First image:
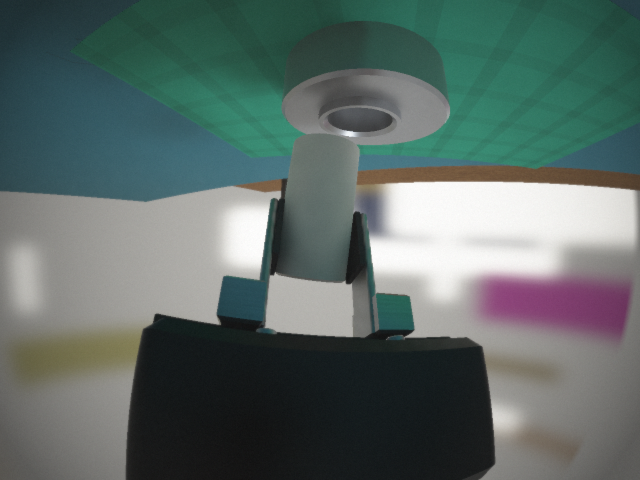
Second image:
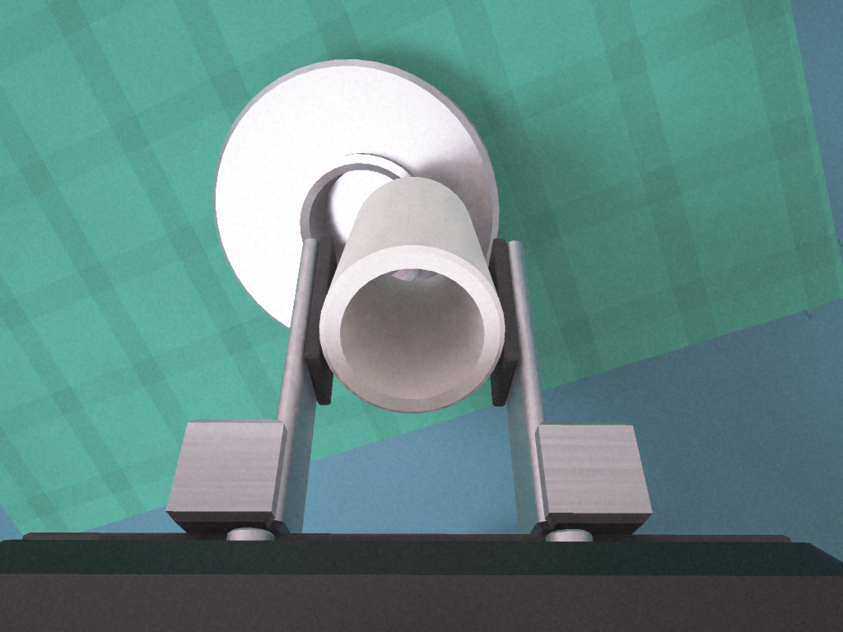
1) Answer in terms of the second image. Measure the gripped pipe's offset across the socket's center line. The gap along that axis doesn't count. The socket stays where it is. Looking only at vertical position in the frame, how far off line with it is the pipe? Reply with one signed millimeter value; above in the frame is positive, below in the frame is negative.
+1 mm
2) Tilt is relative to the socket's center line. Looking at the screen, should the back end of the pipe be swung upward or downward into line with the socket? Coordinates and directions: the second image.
upward
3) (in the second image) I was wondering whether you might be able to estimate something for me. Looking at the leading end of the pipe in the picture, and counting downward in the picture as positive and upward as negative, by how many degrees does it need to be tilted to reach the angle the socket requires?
+4.5°
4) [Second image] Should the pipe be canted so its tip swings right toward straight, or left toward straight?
Right
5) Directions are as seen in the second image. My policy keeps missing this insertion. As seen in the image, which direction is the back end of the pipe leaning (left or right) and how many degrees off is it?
Right, 6.1 degrees
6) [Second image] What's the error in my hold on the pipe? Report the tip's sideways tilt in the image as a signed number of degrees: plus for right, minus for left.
-6.1°
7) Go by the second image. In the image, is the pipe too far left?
No
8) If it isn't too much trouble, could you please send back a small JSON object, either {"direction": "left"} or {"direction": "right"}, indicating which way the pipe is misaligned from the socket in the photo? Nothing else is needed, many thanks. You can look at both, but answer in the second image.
{"direction": "right"}
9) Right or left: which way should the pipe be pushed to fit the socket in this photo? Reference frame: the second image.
It should be pushed to the left.
